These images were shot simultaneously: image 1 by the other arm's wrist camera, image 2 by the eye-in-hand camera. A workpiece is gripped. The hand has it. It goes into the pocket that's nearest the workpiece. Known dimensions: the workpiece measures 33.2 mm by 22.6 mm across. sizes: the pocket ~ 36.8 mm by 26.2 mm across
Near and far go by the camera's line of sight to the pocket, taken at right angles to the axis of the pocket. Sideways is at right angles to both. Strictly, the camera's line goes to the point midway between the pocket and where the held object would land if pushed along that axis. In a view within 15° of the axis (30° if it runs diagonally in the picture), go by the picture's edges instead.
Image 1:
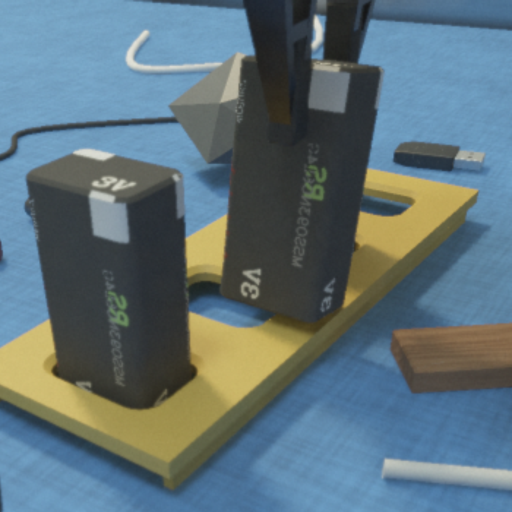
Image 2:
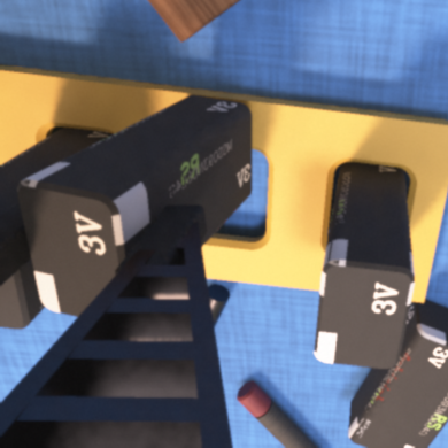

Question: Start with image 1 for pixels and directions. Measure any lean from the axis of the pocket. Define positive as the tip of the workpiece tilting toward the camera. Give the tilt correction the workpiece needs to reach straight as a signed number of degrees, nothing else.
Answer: -9
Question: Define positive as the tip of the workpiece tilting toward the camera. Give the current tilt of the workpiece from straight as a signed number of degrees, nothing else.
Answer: 9
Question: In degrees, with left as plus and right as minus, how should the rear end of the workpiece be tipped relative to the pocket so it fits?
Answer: +5°
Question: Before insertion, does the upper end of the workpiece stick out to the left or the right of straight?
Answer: right
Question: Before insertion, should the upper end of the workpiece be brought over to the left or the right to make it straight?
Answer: left
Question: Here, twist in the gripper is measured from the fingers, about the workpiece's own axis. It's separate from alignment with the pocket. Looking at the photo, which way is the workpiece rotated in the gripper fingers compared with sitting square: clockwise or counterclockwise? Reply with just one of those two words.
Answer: clockwise
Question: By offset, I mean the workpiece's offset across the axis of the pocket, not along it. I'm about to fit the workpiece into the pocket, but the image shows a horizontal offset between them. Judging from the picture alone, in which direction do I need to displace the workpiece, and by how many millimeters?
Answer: Left, 17.6 mm.
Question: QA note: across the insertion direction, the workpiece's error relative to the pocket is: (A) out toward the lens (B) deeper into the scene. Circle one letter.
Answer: A
